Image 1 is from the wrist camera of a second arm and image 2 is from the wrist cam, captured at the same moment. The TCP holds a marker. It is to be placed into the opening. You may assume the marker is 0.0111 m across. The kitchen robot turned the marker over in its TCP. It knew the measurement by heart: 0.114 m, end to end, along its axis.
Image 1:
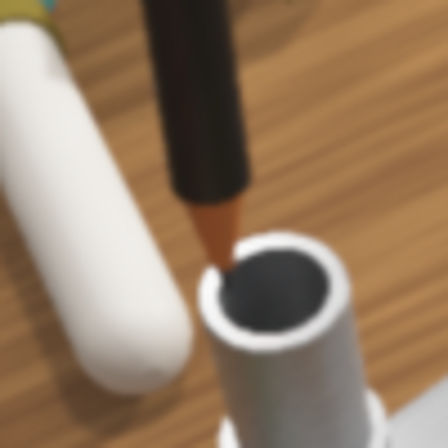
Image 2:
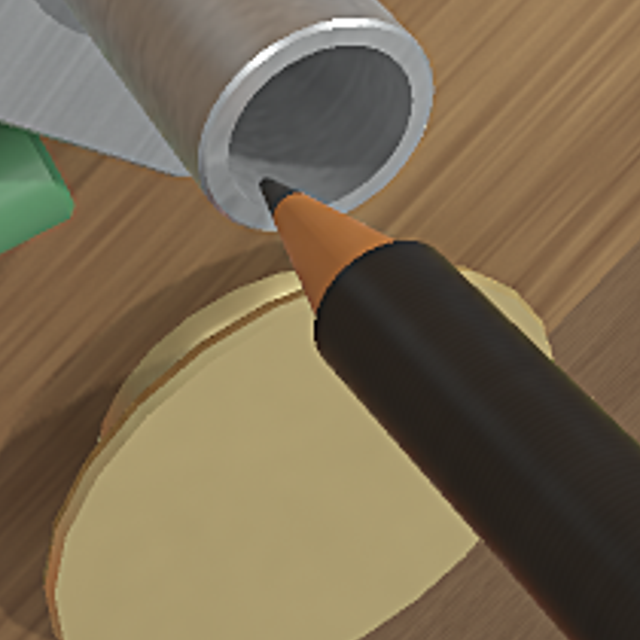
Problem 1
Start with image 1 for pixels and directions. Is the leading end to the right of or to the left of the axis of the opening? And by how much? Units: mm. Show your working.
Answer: Leading end at (227, 290), opening at (273, 290)
Gap along the axis ≈ 1.7 mm
Pushed straight in, it lands at (229, 297)
Its miss has a component of 44.5 px to the left
Scale that way ≈ 7.26 px/mm
Offset = 44.5 / 7.26 = 6.1 mm
So: 6.1 mm left

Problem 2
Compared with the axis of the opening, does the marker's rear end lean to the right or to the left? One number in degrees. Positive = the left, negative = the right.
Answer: -3

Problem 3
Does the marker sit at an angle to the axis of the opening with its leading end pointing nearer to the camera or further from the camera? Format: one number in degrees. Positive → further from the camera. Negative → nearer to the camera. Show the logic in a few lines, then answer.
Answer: Leading end at (227, 290)
30 mm back along its center line: (201, 117)
If it were straight, that would be at (192, 140)
The difference has a component of 22.5 px further from the camera
At about 5.53 px/mm, that's 22.5 / 5.53 = 4.1 mm
Its rear end leans asin(4.1 / 30) = 8° that way, so its leading end points nearer to the camera
So: -8

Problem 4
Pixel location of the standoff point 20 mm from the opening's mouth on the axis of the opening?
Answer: (252, 193)

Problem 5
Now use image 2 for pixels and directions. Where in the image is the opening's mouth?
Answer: (322, 130)

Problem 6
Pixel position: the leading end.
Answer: (265, 183)

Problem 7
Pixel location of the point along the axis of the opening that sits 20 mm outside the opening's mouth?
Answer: (447, 280)

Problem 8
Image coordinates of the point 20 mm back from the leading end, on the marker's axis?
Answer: (387, 310)

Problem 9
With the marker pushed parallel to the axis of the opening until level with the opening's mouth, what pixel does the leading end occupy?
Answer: (256, 171)
